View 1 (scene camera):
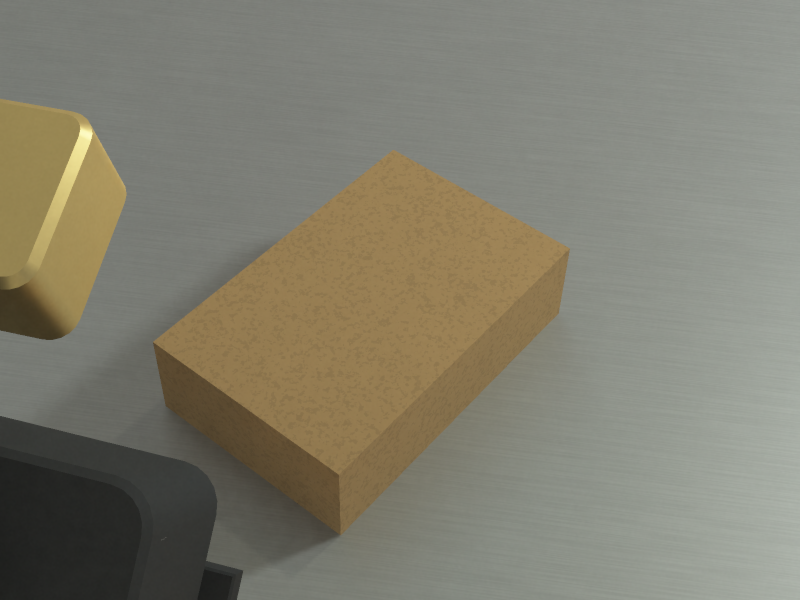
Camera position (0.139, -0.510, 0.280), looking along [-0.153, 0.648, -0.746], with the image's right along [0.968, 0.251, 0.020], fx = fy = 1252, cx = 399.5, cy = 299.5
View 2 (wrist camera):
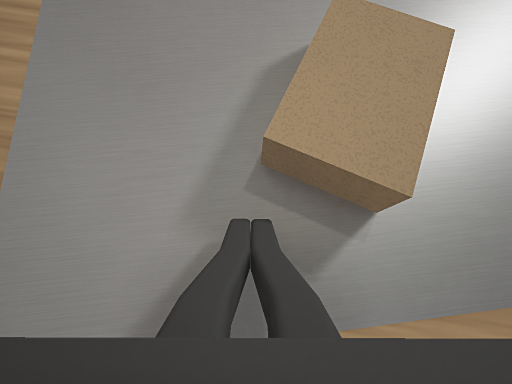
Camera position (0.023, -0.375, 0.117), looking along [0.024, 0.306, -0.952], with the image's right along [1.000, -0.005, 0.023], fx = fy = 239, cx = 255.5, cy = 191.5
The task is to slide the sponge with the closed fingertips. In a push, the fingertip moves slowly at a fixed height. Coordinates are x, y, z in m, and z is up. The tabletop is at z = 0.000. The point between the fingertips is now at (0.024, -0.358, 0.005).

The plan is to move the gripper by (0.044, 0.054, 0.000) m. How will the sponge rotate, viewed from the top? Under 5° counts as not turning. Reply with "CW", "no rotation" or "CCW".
no rotation
